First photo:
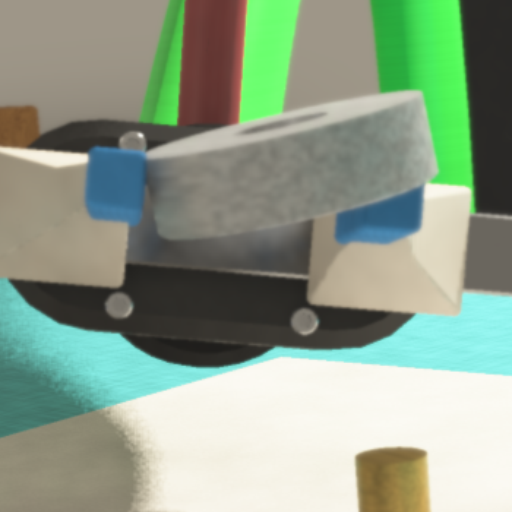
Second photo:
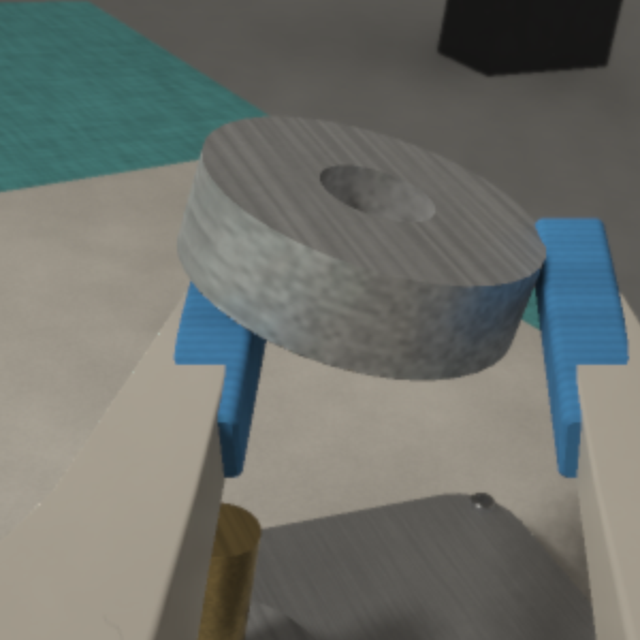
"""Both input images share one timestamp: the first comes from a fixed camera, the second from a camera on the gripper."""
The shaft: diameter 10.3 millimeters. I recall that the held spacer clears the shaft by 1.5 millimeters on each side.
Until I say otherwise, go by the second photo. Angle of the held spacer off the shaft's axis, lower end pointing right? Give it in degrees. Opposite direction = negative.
-8
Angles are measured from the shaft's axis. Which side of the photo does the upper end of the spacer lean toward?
The right.
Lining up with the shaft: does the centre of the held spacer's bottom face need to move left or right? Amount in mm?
10.5 mm left
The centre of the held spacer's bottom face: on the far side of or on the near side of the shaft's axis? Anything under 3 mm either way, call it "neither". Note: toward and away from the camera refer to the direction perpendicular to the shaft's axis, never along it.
neither
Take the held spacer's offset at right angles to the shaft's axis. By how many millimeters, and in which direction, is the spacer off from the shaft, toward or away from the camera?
0.9 mm toward the camera
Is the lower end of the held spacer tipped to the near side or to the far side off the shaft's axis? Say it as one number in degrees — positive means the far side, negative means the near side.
0
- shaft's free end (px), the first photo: [390, 455]
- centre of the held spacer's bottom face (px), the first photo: [297, 203]
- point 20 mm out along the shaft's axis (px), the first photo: [381, 316]
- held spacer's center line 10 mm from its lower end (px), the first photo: [282, 132]
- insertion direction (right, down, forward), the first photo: [0.09, 0.98, 0.18]
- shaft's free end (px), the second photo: [219, 529]
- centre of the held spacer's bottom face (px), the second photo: [348, 280]
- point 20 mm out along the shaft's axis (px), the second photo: [239, 389]
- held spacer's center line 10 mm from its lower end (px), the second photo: [374, 202]
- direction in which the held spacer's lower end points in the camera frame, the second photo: [-0.31, 0.90, 0.32]
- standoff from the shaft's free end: 36.7 mm
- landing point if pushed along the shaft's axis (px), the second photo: [303, 544]
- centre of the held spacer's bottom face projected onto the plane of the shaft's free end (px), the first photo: [316, 460]
